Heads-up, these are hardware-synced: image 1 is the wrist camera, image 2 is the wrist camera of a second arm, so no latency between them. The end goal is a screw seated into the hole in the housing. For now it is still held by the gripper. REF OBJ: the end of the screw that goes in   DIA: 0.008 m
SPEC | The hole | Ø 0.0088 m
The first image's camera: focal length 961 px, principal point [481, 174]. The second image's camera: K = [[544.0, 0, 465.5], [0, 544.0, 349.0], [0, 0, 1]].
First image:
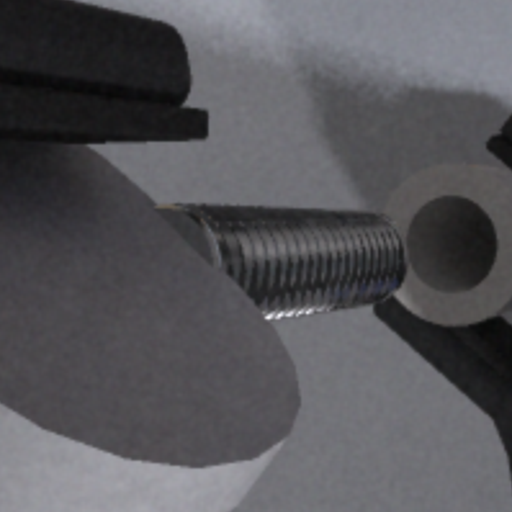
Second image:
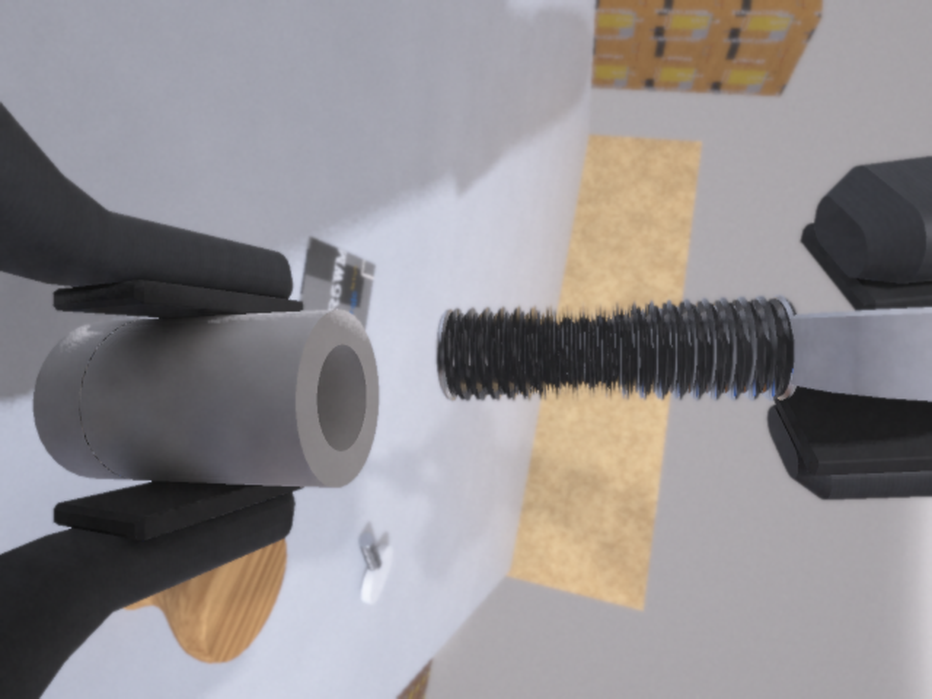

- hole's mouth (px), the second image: [344, 397]
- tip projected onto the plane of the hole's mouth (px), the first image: [409, 253]
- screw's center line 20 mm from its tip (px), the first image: [222, 266]
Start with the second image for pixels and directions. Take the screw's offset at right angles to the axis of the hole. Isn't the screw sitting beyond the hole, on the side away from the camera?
Yes
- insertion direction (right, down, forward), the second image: [-0.97, 0.03, 0.25]
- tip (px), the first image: [368, 257]
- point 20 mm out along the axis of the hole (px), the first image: [347, 255]
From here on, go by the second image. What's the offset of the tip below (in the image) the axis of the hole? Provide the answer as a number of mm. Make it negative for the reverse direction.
-3.4
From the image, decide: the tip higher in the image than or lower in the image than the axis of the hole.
higher
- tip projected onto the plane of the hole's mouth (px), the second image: [356, 357]
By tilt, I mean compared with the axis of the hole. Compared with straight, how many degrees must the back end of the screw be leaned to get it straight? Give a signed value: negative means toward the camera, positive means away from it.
-2°
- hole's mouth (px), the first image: [451, 244]
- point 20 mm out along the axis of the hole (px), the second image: [590, 396]
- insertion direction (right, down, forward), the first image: [0.34, 0.03, 0.94]
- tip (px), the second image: [447, 354]
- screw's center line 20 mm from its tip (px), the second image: [701, 349]
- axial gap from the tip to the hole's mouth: 8.3 mm
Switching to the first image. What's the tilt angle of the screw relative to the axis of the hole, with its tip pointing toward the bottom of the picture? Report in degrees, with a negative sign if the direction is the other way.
+2
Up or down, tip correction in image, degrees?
Up 2°
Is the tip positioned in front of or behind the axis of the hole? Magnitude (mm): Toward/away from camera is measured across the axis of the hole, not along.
4.2 mm behind
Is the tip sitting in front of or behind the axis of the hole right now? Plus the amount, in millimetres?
4.2 mm behind
